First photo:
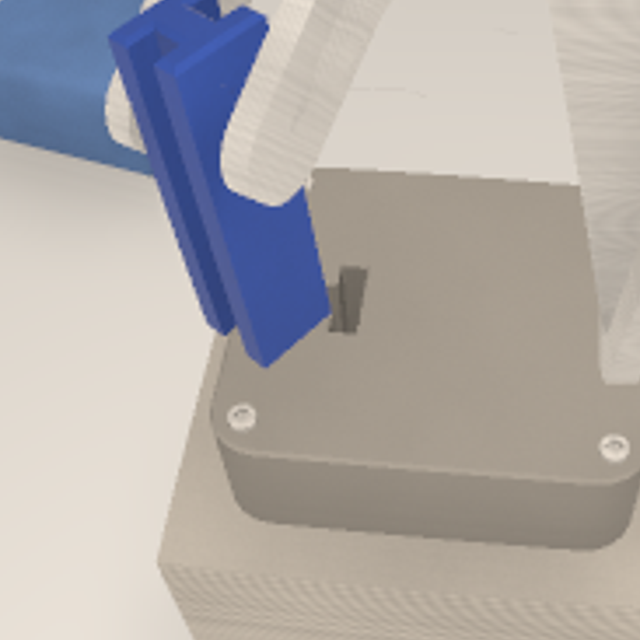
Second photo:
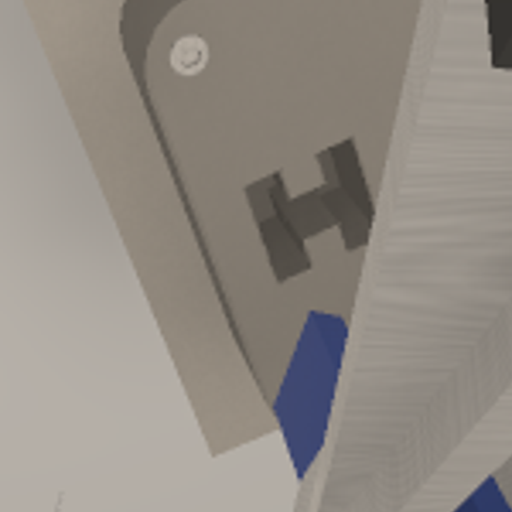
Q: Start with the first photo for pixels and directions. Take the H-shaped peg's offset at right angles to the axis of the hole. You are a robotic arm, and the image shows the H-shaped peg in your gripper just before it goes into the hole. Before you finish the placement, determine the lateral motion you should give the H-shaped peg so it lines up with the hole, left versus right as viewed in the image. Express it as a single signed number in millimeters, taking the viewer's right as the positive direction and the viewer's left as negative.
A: +8.1 mm
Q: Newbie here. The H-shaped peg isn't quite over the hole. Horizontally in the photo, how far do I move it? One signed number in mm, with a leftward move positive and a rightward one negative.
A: -8.1 mm
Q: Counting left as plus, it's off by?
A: 8.1 mm
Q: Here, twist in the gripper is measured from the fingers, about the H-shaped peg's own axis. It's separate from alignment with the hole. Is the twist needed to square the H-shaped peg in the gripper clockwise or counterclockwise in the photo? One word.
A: counterclockwise
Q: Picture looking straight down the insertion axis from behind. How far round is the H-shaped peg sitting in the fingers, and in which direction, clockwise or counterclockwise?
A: 10° clockwise
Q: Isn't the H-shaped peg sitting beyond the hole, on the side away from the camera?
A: No
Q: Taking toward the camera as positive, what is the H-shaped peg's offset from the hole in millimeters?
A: 12.5 mm
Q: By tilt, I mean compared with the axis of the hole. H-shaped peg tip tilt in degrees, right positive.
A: 4
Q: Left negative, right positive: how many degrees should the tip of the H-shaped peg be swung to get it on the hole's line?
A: -4°
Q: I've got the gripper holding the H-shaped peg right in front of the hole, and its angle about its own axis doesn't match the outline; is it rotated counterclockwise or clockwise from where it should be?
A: It's rotated 37° clockwise from where it should be.
